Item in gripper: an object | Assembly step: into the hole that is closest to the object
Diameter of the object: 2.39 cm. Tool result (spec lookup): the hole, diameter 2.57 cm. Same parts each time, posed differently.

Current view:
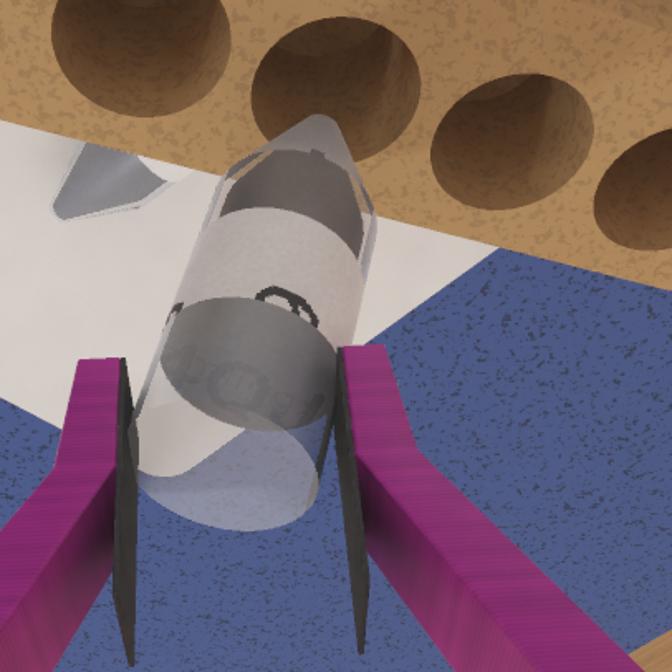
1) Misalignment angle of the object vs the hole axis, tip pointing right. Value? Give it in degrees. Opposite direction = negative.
14

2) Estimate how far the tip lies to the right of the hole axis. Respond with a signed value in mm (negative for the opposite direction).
-3.0

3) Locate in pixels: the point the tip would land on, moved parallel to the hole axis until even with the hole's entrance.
(319, 125)

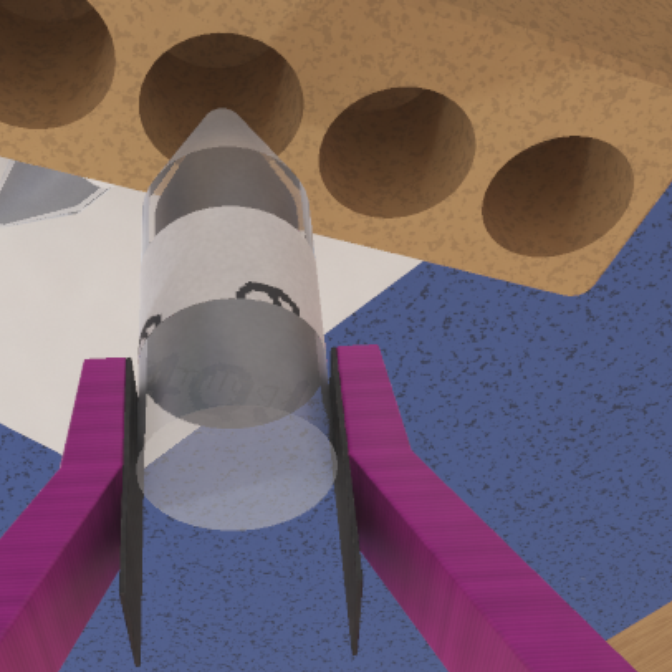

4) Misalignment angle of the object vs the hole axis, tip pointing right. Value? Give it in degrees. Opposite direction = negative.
0

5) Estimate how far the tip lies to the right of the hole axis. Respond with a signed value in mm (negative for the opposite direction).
0.0

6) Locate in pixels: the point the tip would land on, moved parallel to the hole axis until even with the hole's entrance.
(221, 108)

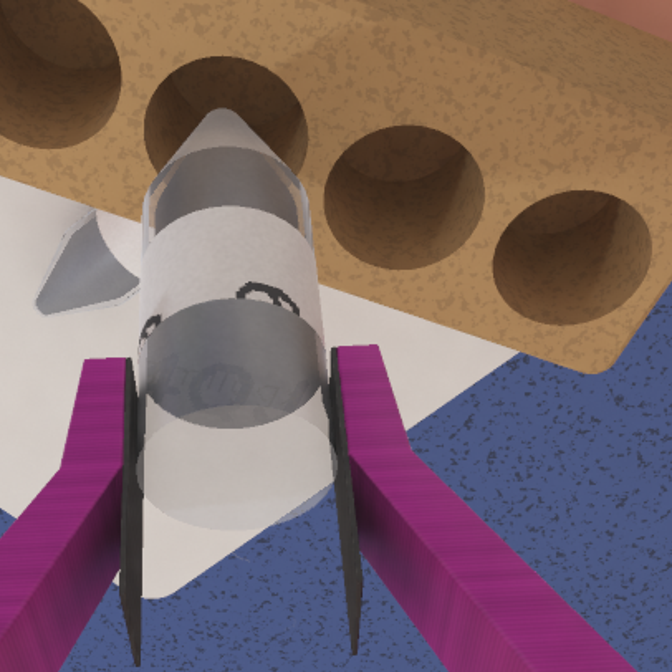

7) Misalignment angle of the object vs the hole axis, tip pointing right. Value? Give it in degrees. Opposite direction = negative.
-8

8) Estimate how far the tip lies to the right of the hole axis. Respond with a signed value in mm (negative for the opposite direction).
-0.9

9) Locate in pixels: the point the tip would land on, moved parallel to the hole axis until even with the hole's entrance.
(222, 123)
